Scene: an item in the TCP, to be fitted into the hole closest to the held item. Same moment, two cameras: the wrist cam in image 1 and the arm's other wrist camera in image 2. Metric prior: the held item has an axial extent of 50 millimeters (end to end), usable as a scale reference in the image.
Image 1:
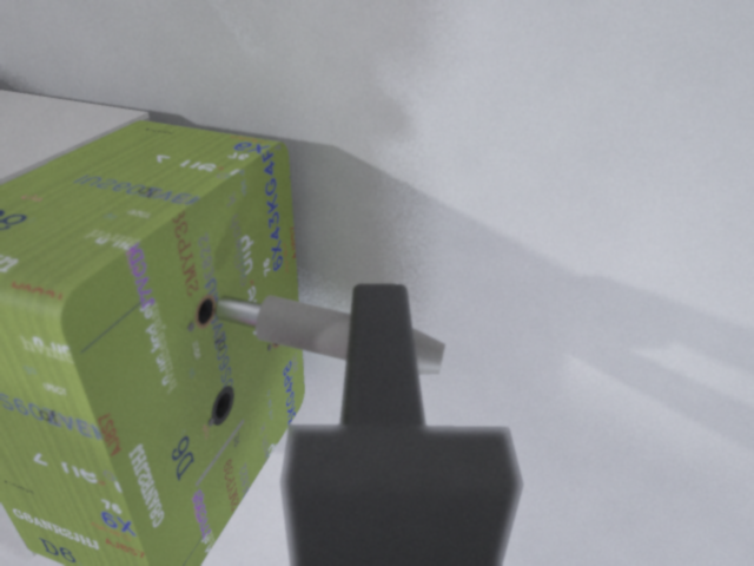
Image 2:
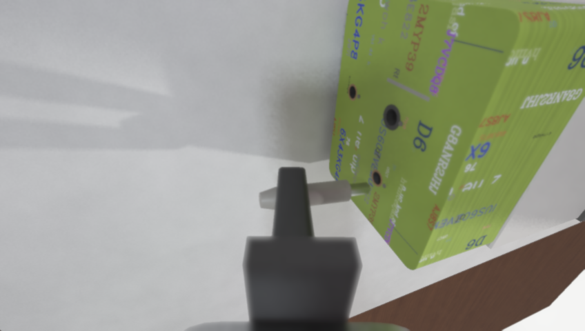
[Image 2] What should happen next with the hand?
Swing the item's tail end 6° down in the image, pivoting on its leading end. Move the item 0.3 cm up in the image and 0.2 cm closer to the camera. Then push it straight in.
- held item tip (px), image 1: [218, 306]
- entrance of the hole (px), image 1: [205, 311]
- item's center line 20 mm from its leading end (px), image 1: [304, 326]
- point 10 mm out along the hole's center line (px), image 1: [244, 321]
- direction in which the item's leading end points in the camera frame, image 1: [-0.96, -0.21, 0.16]
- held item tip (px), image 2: [368, 187]
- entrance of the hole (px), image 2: [376, 178]
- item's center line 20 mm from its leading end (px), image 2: [327, 192]
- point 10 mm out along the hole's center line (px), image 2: [357, 182]
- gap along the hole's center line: 0.5 cm
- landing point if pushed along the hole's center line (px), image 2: [376, 185]
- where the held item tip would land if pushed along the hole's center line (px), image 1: [200, 301]
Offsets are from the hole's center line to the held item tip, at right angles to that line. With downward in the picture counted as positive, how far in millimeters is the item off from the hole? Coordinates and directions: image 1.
-2 mm
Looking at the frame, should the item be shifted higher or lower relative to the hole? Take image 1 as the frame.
Lower
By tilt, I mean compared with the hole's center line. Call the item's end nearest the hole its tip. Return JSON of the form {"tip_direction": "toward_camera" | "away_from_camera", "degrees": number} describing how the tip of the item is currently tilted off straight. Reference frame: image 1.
{"tip_direction": "toward_camera", "degrees": 6}
